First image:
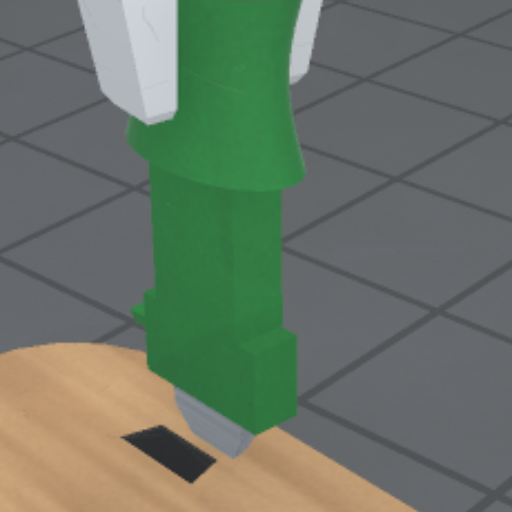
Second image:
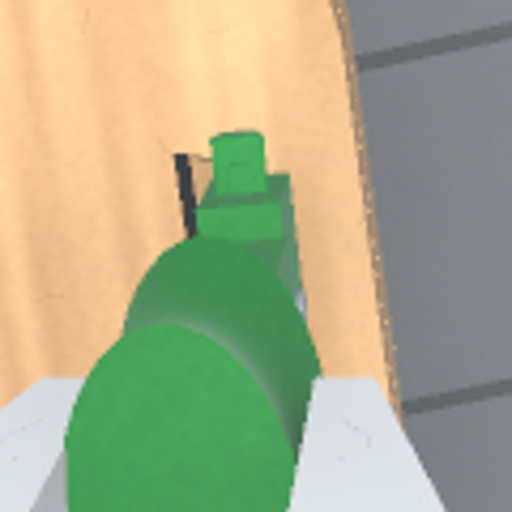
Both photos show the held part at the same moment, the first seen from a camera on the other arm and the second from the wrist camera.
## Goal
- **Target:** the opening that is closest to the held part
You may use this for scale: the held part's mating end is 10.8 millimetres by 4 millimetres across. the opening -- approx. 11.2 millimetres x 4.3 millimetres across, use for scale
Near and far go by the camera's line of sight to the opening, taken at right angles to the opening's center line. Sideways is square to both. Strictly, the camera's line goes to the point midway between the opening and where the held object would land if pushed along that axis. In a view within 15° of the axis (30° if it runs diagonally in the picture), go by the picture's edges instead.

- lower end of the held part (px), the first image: [222, 441]
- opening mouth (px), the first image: [172, 451]
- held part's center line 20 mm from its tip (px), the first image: [217, 278]
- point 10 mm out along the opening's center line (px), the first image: [169, 373]
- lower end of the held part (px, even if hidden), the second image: [271, 270]
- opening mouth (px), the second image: [216, 224]
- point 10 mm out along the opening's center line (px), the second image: [200, 260]
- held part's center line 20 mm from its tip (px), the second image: [246, 349]
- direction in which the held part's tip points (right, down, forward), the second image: [0.00, -0.20, 0.98]
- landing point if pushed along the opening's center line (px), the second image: [273, 265]
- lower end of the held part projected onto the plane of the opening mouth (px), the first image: [222, 451]

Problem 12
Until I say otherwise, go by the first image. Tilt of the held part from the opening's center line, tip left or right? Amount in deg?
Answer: 0°

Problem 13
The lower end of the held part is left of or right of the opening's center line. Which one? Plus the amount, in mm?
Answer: 5.4 mm right

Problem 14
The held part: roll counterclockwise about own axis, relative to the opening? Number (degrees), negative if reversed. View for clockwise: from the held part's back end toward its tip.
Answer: -1

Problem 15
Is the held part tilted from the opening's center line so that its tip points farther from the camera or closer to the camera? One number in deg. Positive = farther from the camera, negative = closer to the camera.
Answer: -1
